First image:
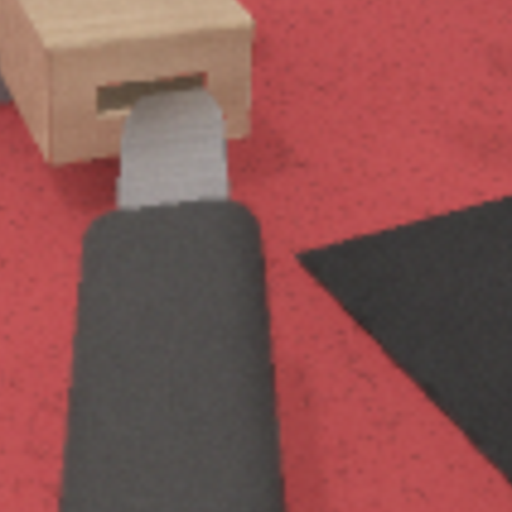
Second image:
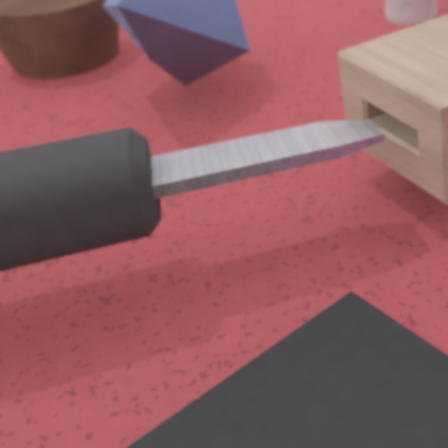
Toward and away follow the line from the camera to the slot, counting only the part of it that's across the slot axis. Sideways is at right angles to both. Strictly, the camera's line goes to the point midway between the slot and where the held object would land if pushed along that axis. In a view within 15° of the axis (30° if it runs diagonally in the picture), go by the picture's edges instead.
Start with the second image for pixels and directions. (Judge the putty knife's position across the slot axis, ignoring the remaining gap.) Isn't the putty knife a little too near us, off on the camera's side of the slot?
Yes
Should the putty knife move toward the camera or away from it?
away
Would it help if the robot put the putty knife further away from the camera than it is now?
Yes
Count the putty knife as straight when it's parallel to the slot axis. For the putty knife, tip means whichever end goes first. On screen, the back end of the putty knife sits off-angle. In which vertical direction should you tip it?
Down
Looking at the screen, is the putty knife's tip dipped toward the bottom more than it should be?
Yes
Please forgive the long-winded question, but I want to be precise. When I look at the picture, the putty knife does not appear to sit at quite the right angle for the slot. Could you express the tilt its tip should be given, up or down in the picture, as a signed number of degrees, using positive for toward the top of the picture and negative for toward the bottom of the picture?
+11°
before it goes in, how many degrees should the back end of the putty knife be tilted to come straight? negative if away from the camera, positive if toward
+16°
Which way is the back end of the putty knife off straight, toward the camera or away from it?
Away from the camera, by 16°.
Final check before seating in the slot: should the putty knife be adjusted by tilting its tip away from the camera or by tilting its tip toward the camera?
It should be adjusted by tilting its tip 16° away from the camera.
